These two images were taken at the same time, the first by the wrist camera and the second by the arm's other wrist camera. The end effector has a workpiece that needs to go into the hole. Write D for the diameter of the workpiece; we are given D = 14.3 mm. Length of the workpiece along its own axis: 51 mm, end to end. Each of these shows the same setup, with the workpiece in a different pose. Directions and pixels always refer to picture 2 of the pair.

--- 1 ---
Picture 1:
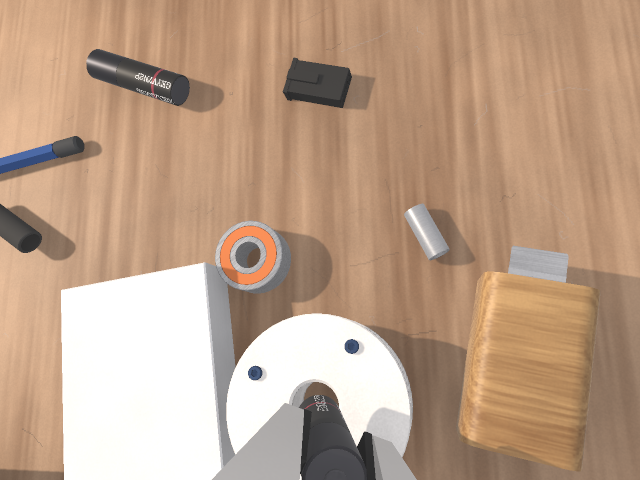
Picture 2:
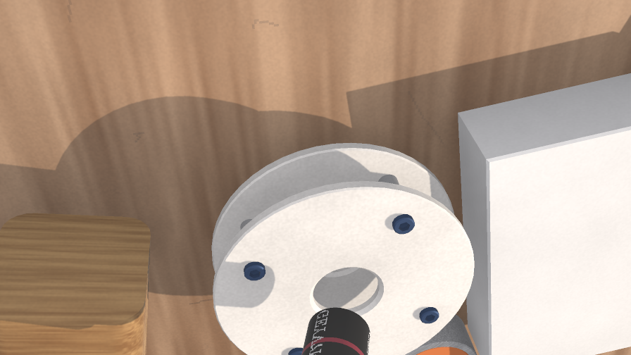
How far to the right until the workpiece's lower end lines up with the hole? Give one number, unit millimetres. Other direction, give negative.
3.7
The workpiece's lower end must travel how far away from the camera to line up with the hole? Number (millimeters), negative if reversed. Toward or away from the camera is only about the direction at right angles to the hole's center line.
2.2
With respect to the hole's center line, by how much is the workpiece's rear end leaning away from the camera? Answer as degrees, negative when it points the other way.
-9
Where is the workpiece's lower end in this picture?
(339, 330)

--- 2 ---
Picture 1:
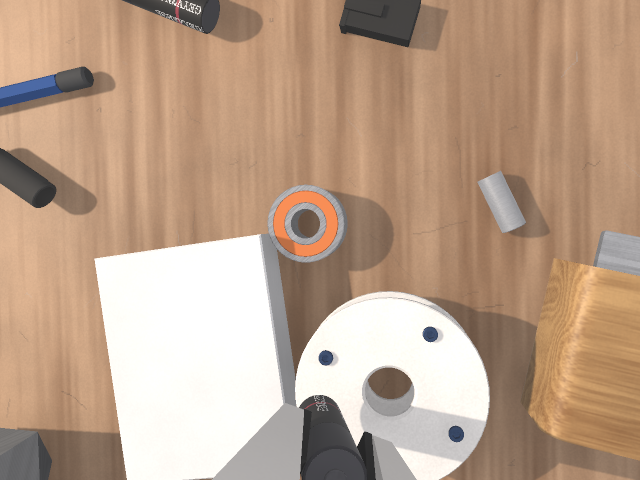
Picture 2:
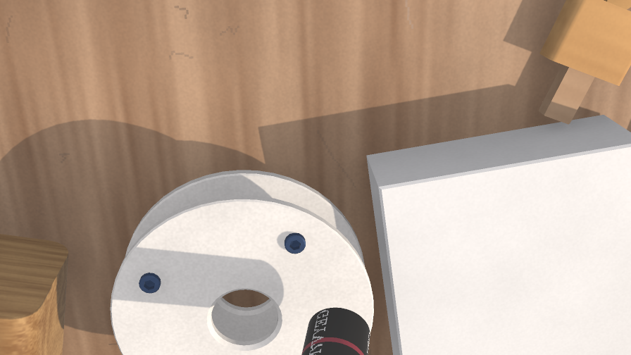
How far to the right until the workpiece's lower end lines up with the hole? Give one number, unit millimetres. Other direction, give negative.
-22.2
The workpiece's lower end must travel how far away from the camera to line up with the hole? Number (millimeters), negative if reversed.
4.2
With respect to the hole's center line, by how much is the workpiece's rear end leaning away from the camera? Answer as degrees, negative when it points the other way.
7
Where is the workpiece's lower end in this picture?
(339, 330)

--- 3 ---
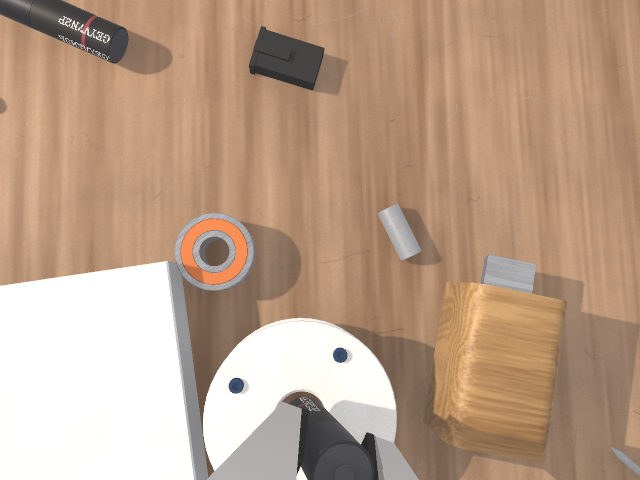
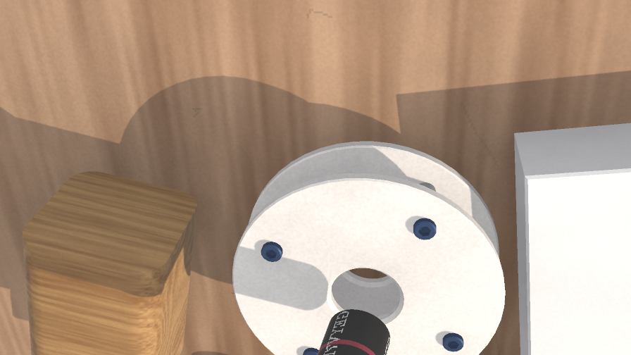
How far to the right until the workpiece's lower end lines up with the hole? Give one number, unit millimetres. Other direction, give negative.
0.2
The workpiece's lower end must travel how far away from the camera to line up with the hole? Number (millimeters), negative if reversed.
-1.8
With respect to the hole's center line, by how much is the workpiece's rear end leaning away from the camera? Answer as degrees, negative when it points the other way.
2
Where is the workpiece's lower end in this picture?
(359, 332)

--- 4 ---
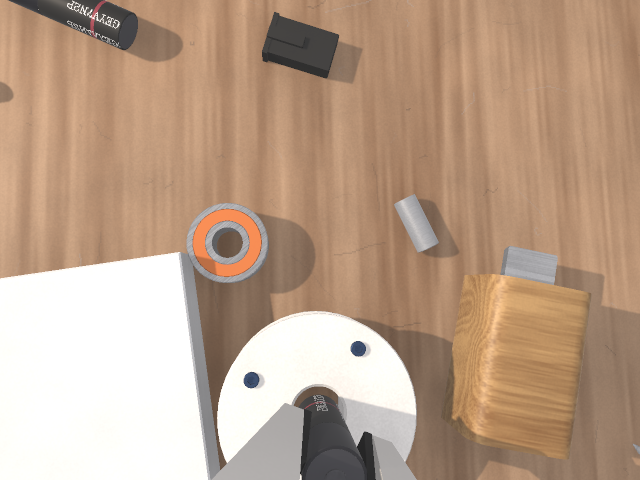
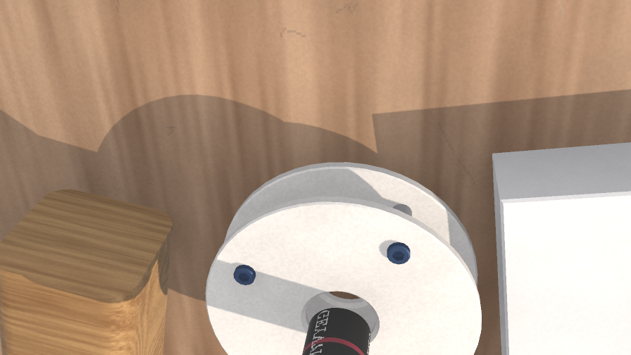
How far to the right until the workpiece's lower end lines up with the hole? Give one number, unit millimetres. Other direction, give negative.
-0.3
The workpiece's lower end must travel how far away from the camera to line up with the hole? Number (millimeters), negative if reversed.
0.5
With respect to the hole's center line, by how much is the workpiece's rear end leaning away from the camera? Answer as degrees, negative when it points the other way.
0
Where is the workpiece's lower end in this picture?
(339, 330)

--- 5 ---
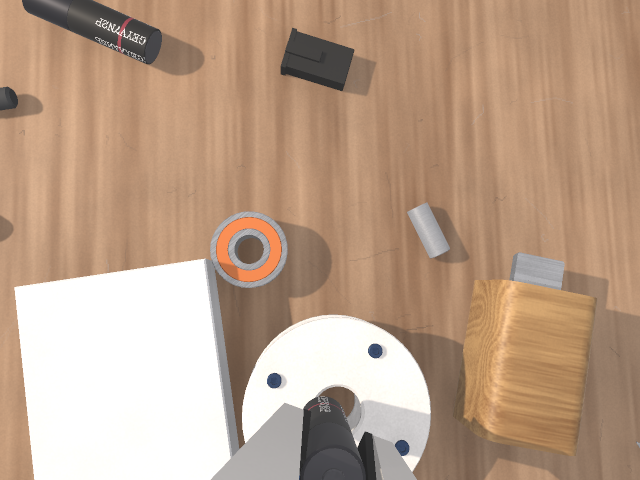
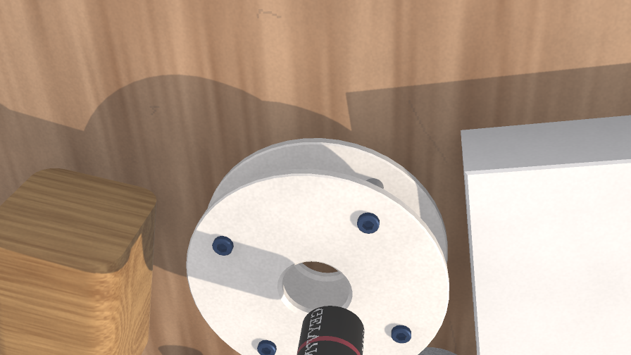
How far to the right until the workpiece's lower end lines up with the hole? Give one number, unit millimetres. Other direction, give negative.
-6.0
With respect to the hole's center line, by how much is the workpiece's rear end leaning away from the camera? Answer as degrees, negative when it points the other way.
0
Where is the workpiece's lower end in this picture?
(333, 328)

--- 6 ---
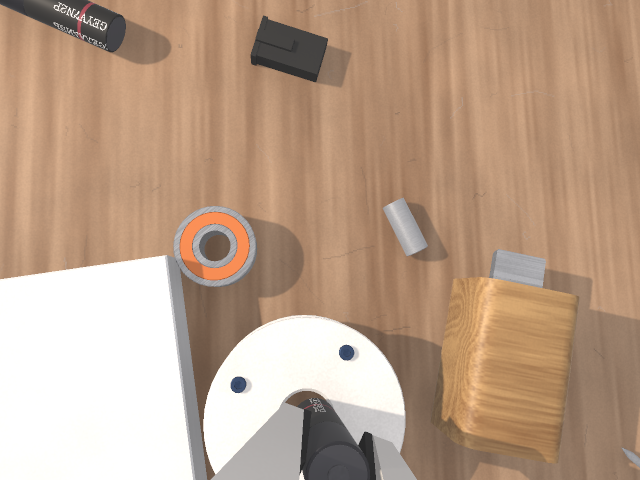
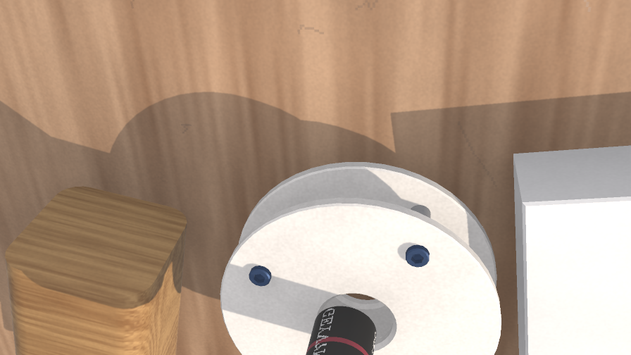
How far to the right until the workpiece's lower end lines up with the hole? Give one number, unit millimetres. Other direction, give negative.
2.3
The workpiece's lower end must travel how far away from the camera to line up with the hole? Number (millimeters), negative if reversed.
0.2
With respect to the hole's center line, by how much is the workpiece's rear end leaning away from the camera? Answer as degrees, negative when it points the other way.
1
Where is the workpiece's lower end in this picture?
(345, 328)
